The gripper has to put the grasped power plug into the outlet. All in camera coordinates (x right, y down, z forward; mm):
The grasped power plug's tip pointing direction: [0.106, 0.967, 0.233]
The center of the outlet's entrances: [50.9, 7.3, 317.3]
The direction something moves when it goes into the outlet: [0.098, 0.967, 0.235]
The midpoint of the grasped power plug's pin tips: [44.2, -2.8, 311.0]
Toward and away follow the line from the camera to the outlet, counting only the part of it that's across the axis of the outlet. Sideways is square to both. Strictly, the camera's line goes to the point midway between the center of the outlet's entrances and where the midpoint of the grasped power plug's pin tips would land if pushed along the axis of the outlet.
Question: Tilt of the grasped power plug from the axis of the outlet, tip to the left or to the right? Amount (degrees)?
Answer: 0 degrees

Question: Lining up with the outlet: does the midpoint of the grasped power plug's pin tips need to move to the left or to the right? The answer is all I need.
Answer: Right

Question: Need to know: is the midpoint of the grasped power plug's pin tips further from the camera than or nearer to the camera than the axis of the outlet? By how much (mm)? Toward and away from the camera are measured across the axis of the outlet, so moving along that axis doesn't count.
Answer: 4.4 mm nearer
